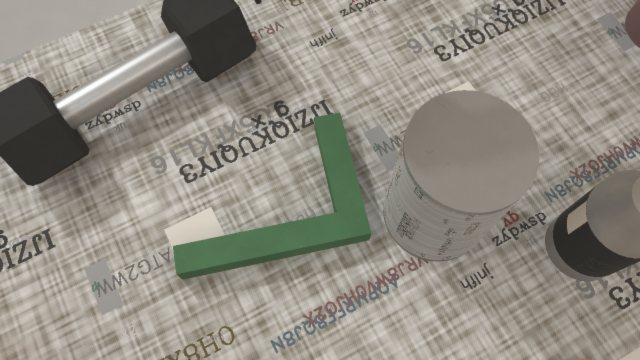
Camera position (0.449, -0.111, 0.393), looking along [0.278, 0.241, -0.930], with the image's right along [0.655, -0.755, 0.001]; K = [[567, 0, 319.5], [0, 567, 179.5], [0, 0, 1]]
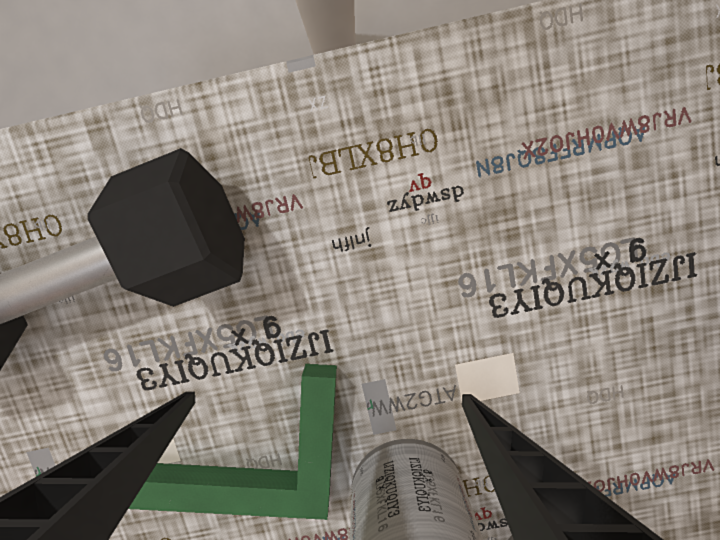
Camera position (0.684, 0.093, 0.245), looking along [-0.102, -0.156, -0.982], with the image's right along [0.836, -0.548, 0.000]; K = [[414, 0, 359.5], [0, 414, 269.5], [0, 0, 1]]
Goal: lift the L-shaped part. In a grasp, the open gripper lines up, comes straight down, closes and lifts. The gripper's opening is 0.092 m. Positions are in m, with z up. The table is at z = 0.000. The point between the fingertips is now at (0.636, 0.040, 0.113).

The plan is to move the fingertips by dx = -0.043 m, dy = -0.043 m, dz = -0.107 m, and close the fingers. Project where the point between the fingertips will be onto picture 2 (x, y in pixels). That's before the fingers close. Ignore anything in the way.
(323, 402)

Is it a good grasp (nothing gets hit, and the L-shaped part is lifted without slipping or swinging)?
Yes

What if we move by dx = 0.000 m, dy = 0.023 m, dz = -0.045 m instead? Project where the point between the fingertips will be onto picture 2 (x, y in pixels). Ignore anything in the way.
(307, 308)

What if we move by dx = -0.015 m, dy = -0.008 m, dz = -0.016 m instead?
(311, 412)

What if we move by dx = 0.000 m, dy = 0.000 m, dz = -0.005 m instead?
(329, 392)
